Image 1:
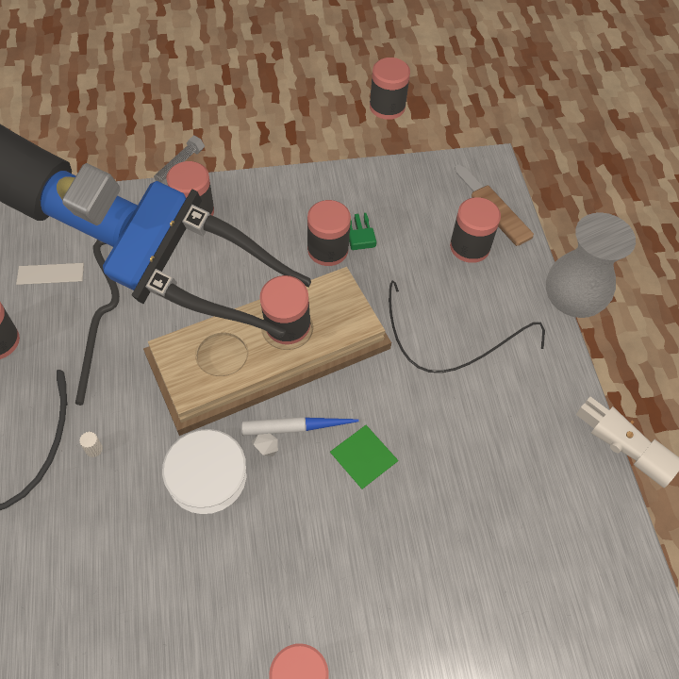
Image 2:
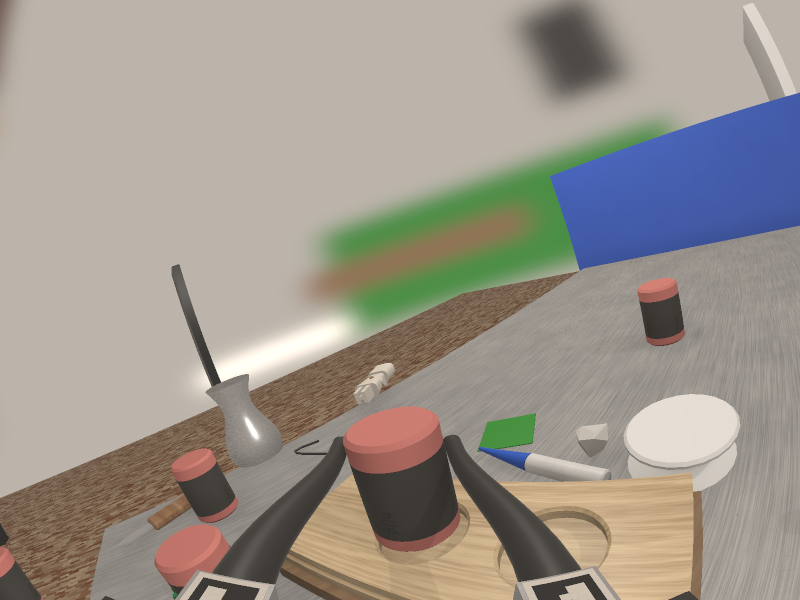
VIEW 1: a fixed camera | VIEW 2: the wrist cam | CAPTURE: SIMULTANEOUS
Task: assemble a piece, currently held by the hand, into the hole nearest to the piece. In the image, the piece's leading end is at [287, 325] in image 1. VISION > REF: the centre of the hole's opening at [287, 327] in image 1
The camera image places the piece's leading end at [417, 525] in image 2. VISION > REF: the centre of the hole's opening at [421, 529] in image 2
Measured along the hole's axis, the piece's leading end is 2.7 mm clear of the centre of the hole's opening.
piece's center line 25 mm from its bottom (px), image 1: [286, 311]
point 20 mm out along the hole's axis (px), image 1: [286, 314]
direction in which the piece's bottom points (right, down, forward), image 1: [0.00, 0.43, 0.90]
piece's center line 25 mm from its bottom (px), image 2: [405, 482]
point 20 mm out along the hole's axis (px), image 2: [407, 497]
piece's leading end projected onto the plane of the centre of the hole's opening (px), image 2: [419, 529]
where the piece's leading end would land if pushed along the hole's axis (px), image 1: [287, 326]
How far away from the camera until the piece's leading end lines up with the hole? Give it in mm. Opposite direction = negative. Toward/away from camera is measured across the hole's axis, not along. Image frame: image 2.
0
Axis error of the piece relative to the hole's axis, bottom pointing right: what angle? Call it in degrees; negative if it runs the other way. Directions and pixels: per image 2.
-6
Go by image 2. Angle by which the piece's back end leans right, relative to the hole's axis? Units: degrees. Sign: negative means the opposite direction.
6
